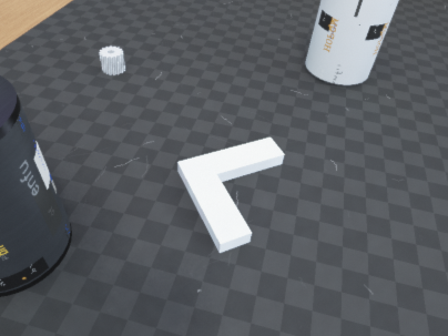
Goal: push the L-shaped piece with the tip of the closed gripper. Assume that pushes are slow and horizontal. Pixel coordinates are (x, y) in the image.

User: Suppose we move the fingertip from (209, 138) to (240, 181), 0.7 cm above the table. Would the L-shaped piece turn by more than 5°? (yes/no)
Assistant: yes
